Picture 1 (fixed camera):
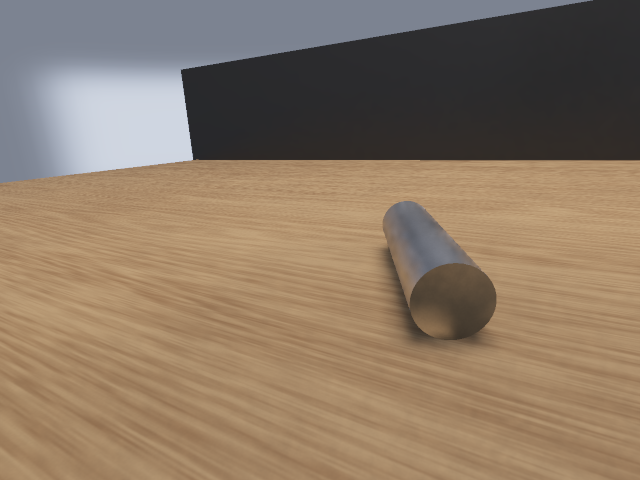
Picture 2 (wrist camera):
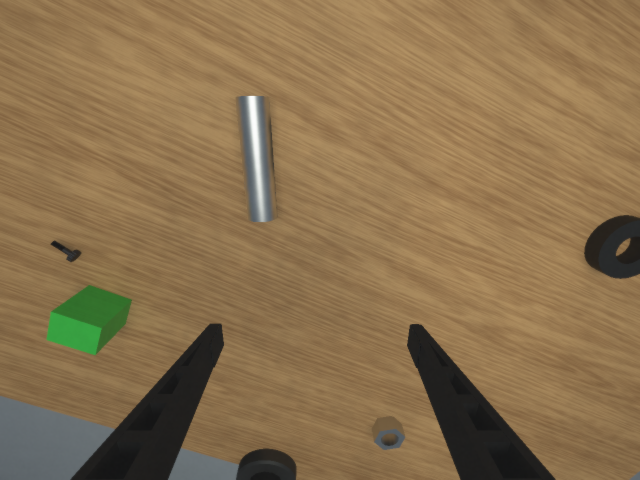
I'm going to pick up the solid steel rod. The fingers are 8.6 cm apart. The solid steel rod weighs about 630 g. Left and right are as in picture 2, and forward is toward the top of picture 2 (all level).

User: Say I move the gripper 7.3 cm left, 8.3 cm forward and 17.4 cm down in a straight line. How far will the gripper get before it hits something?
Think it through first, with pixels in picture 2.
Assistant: Path of the gripper's tip: (315, 334) to (236, 135)
Height above the table: 20.2 cm to 2.8 cm
Nothing is in the way.
Answer: All the way
